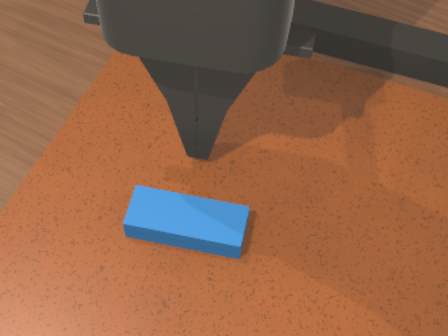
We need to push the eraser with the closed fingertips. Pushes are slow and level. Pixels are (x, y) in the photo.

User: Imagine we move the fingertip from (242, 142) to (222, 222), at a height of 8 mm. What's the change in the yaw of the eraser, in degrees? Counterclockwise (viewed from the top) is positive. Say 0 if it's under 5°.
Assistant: -18
